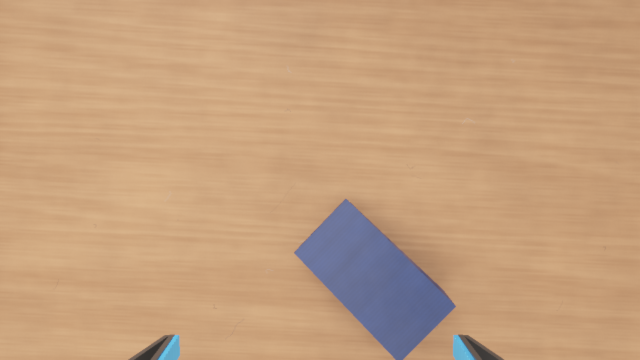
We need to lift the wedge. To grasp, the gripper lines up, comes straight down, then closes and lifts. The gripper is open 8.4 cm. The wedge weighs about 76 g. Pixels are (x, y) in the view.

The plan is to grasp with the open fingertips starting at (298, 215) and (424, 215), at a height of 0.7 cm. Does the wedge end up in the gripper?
No.
